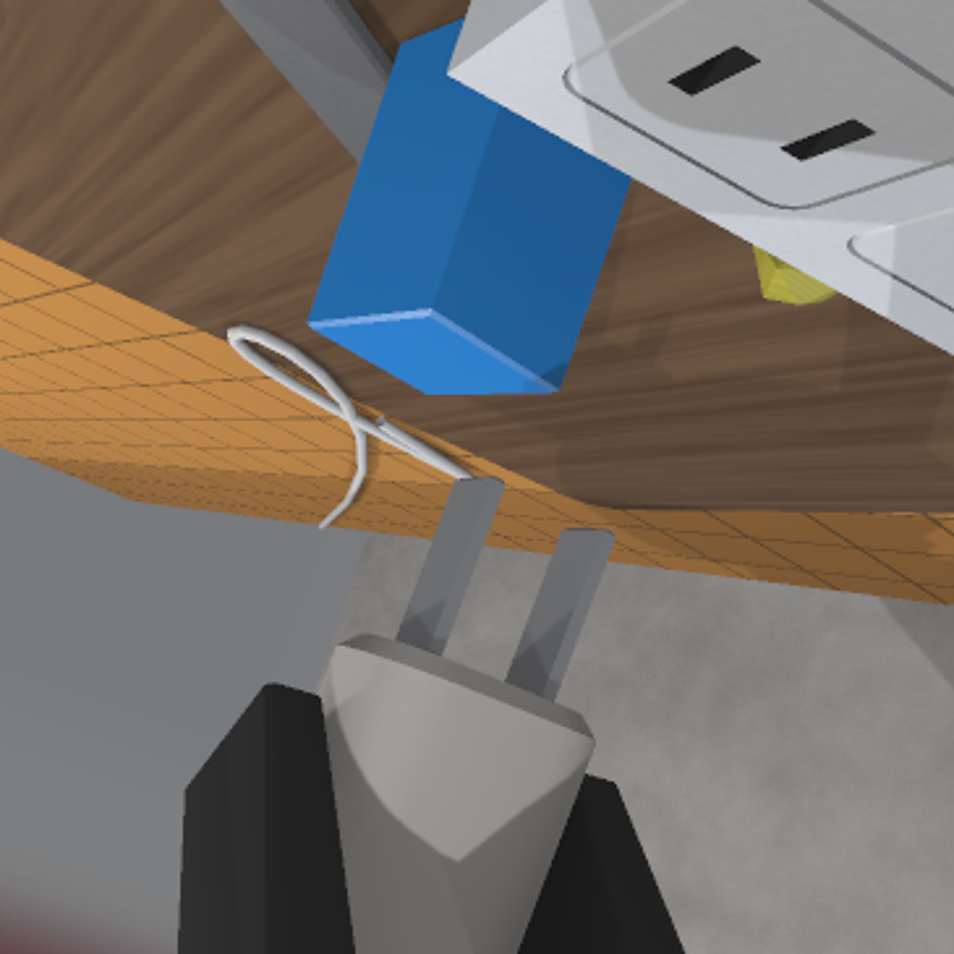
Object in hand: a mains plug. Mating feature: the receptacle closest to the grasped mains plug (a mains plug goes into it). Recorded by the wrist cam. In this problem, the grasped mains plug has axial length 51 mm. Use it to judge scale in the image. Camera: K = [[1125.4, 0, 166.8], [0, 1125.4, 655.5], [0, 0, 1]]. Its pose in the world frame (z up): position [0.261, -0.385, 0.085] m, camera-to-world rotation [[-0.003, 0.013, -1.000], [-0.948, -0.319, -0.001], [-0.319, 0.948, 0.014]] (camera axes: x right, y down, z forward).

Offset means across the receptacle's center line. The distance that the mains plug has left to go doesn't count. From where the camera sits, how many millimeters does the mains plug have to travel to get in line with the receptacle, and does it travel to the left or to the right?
7.8 mm, to the right
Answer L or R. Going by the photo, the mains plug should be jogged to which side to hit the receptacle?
R
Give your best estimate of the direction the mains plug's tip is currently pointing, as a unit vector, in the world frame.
[-0.01, -0.03, -1.00]
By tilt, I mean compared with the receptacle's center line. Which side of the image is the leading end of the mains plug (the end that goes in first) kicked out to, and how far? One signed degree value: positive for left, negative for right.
-1.7°
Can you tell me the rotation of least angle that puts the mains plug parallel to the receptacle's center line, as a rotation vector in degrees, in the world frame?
[2, 0, 0]
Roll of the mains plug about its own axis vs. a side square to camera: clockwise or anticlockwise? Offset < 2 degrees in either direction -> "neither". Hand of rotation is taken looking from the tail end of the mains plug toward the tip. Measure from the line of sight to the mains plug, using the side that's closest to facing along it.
Clockwise
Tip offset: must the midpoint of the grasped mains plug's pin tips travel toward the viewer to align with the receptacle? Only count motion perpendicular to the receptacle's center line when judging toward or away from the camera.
Yes
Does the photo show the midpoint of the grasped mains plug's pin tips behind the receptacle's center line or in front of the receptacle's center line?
Behind
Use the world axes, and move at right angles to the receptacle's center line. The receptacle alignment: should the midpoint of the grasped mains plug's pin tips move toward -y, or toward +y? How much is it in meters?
0.0048 m -y
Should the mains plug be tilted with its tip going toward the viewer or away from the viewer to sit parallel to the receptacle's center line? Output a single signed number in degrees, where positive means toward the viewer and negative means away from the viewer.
1.0
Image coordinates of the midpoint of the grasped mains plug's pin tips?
(536, 504)
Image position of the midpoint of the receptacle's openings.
(770, 107)
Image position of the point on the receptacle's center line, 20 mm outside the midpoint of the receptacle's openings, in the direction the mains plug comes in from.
(692, 337)
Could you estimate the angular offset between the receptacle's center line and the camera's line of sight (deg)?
59.9
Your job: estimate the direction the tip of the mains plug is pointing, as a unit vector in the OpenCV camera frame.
[0.35, -0.94, -0.01]
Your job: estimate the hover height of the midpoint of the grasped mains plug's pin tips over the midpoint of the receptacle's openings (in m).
0.0348
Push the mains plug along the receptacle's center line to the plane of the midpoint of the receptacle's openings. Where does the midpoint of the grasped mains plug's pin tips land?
(658, 146)
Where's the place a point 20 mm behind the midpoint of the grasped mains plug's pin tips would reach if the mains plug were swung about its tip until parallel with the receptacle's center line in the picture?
(466, 709)
